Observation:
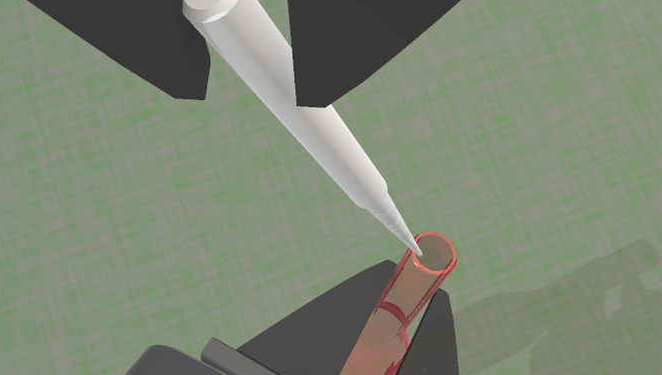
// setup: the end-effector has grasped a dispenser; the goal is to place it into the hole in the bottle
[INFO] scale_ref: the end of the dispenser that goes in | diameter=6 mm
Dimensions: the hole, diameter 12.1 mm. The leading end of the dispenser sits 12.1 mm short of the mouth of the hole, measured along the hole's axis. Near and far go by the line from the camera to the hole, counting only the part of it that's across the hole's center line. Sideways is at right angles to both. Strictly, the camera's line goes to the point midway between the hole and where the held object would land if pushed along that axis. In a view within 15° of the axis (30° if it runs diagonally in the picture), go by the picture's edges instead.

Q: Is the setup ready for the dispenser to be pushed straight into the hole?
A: Not yet. Tilt the dispenser's tail end 17 degrees right and 27 degrees to the far side, pivoting on its tip. Shift the dispenser 2.9 mm right and 11.0 mm to the far side. Then slide it straight in.
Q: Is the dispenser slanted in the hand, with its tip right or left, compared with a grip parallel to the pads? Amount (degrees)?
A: 19 degrees right
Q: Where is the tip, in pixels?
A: [420, 254]
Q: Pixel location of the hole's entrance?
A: [434, 252]
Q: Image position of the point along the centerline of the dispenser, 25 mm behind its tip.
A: [399, 228]
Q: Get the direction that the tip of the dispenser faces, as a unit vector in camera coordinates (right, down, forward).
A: [0.26, 0.34, 0.90]
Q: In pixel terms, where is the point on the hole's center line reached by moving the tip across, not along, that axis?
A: [447, 232]
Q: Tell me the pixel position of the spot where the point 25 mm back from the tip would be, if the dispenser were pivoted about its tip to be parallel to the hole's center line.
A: [450, 207]
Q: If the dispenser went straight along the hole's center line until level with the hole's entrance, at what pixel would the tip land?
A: [407, 273]
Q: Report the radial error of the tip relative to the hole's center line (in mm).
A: 11.4
